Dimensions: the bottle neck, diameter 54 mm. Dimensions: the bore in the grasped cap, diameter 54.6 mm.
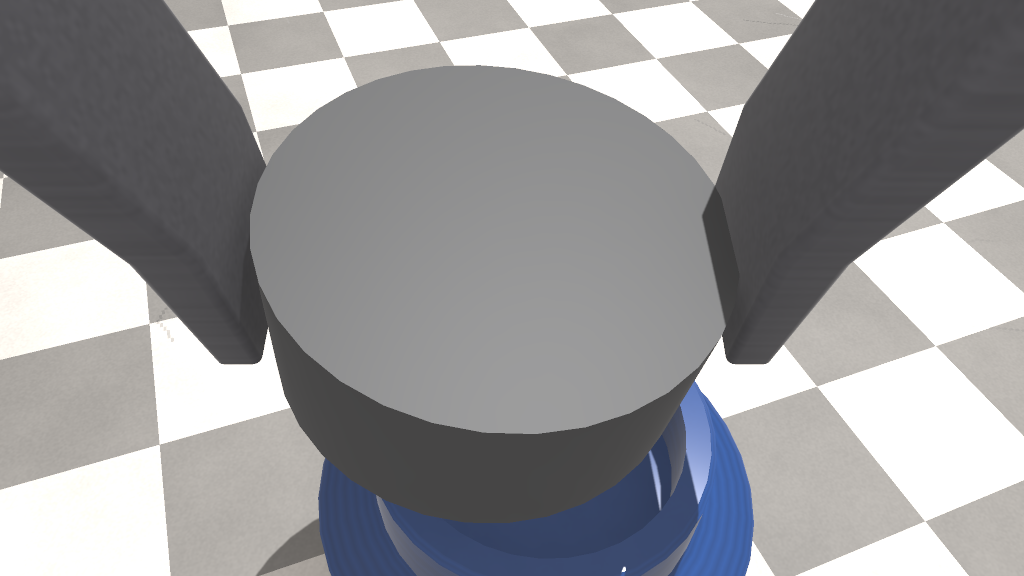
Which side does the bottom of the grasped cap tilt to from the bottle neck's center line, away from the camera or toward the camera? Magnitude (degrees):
away, 5°
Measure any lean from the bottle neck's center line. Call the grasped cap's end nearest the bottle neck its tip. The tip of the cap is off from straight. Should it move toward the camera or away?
toward
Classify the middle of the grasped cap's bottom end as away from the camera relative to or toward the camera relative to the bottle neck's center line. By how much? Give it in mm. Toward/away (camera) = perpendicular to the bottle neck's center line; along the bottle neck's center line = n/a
away, 4.7 mm
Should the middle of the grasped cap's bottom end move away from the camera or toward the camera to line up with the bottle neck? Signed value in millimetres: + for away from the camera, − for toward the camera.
-4.7
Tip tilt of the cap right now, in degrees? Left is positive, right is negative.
+5°
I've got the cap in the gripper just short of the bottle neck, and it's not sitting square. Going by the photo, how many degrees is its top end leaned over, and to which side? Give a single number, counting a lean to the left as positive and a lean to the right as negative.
-5°
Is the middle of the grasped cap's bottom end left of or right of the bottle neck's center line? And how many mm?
left, 9.7 mm
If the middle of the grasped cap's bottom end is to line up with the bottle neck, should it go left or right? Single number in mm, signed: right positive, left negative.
9.7
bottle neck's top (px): (543, 419)
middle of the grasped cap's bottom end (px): (483, 327)
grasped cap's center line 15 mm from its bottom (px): (494, 261)
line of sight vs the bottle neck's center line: 34°
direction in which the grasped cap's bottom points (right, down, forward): [-0.12, 0.61, 0.78]
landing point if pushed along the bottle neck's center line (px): (483, 390)
